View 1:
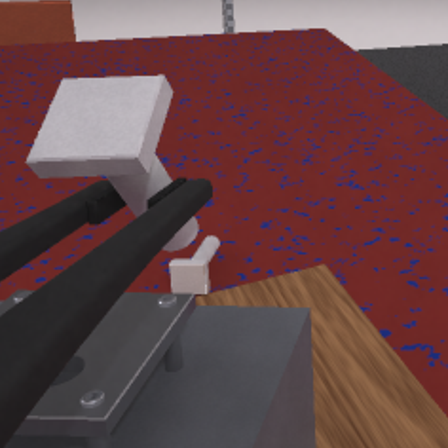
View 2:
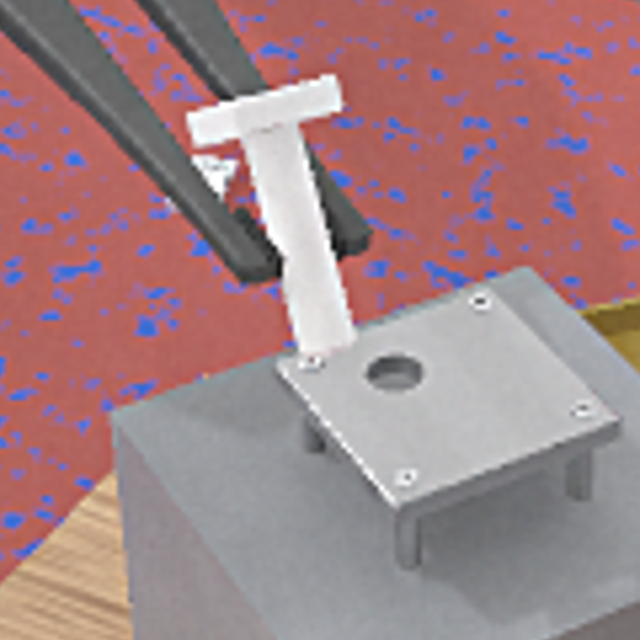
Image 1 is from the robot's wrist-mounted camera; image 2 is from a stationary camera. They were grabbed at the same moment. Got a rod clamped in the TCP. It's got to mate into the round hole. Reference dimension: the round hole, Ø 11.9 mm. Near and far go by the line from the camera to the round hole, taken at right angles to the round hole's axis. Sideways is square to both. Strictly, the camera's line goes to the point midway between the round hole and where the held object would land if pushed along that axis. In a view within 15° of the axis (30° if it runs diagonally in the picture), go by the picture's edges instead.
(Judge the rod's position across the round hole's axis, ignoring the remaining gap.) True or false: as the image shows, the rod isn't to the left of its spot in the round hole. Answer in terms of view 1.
True

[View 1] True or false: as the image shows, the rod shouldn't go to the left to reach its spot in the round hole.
False

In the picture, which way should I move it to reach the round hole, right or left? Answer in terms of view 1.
left

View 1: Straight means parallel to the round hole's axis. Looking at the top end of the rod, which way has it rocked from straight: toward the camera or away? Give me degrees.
Toward the camera, 30°

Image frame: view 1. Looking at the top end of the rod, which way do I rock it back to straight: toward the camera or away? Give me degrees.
Away from the camera, 30°

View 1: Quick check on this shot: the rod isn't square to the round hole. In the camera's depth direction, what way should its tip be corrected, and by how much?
Toward the camera, 30°

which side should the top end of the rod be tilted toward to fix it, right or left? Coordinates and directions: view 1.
right

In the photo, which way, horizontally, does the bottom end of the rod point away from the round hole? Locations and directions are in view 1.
Right

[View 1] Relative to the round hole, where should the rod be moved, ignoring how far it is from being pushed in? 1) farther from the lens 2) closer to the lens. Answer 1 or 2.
2

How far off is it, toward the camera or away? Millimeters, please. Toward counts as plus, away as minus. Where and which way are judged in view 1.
-4.9 mm

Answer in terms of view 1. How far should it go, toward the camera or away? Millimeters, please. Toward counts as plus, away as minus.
+4.9 mm
